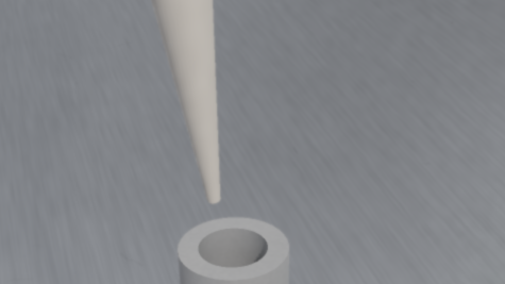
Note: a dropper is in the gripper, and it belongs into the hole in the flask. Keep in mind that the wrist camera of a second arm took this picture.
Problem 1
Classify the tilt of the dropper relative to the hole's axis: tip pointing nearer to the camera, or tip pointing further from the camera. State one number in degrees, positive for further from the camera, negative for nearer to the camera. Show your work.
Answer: If it were straight, the dropper would be seen about 59° from end-on
It's seen about 51° from end-on
Its upper end leans 59 - 51 = 8° nearer to the camera, so its tip points further from the camera
Answer: 8

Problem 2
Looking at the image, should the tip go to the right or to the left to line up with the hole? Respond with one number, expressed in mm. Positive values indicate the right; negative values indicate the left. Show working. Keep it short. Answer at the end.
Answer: Tip at (213, 199), hole at (232, 247)
Gap along the axis ≈ 9.0 mm
Pushed straight in, it lands at (215, 246)
Its miss has a component of 16.9 px to the left
Scale that way ≈ 6.19 px/mm
Offset = 16.9 / 6.19 = 2.7 mm
Answer: 2.7

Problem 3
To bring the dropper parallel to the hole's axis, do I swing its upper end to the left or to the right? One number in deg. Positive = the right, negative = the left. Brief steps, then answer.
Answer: Tip at (213, 199)
30 mm back along its center line: (186, 29)
If it were straight, that would be at (205, 14)
The difference has a component of 18.7 px to the left
At about 7.32 px/mm, that's 18.7 / 7.32 = 2.6 mm
Its upper end leans asin(2.6 / 30) = 5° that way, so its tip points to the right
Answer: 5

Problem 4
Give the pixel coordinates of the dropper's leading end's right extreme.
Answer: (220, 198)

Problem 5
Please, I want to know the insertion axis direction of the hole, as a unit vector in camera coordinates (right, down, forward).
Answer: [0.10, 0.81, 0.58]

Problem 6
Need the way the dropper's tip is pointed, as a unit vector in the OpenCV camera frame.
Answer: [0.19, 0.71, 0.67]
